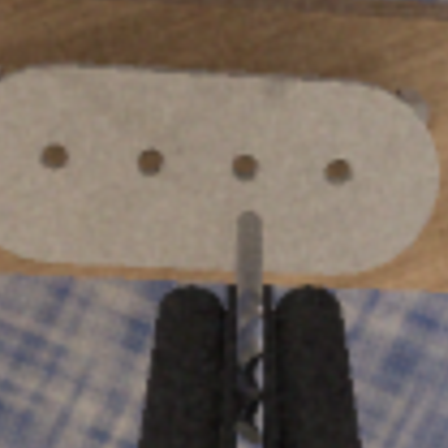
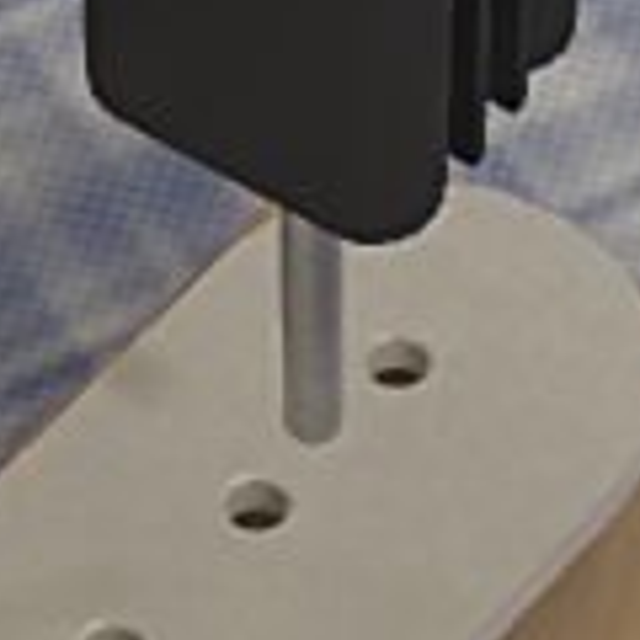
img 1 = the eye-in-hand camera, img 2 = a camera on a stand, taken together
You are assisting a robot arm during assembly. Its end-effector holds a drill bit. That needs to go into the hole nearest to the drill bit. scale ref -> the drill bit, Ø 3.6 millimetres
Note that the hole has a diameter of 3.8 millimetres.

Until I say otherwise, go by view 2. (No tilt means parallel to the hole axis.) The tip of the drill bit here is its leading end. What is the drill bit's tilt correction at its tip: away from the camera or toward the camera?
The tip needs 6° toward the camera.

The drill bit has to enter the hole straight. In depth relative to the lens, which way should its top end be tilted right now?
Away from the lens

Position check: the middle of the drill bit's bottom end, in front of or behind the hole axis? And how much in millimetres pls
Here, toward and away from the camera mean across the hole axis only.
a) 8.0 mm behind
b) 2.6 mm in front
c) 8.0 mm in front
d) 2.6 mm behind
b

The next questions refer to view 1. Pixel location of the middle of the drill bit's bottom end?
(249, 222)

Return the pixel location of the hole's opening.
(245, 167)

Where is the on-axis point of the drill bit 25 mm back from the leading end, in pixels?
(249, 307)

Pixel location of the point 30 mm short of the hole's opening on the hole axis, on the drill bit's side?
(264, 243)

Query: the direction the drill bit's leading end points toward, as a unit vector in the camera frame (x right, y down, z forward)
[0.00, -0.26, 0.96]

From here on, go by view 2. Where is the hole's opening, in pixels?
(256, 501)

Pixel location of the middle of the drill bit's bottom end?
(313, 422)

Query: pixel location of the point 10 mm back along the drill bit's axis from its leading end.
(313, 326)

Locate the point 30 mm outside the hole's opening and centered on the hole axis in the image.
(250, 173)

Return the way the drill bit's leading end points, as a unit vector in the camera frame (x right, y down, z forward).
[0.05, 0.54, 0.84]

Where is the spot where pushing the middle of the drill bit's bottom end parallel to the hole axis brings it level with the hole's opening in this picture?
(314, 536)

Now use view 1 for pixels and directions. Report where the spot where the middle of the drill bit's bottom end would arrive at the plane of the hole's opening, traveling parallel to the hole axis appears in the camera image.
(243, 195)

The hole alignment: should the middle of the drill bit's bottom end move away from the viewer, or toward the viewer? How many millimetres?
4.1 mm toward

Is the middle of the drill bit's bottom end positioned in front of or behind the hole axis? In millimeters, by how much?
4.1 mm behind
